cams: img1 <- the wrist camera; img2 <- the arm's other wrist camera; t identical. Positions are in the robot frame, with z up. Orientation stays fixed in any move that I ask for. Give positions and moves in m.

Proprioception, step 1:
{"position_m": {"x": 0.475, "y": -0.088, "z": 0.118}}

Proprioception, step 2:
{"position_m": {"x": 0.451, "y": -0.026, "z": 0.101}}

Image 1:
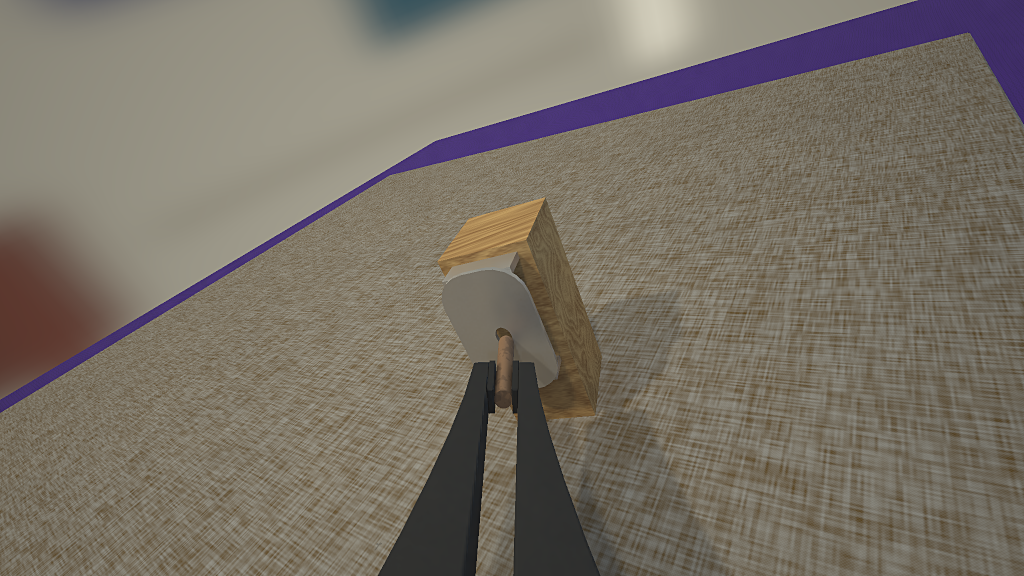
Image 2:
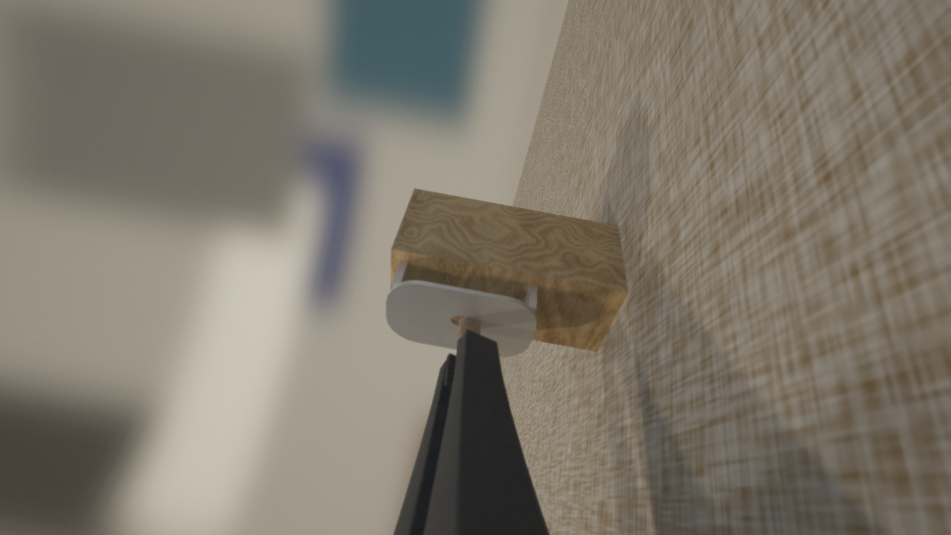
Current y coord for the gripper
-0.026

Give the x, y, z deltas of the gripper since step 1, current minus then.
{"x": -0.024, "y": 0.062, "z": -0.017}
